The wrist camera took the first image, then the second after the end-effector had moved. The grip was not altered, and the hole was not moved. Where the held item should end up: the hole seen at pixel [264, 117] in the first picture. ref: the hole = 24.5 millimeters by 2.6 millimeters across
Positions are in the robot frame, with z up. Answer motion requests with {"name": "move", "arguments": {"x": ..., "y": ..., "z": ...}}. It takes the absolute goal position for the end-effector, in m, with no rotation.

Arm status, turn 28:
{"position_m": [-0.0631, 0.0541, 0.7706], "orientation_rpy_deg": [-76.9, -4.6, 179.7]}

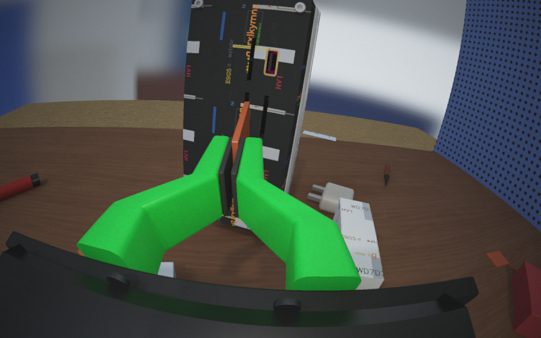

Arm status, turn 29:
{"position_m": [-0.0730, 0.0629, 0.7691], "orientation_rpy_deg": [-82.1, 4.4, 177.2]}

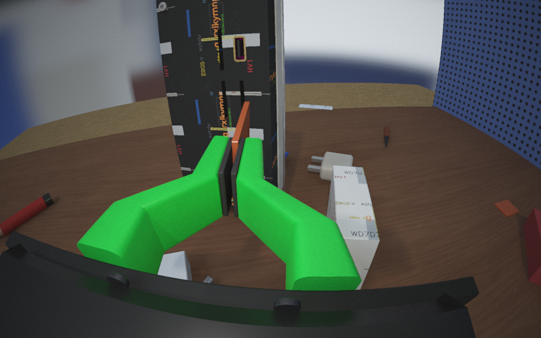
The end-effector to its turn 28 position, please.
{"name": "move", "arguments": {"x": -0.0631, "y": 0.0541, "z": 0.7706}}
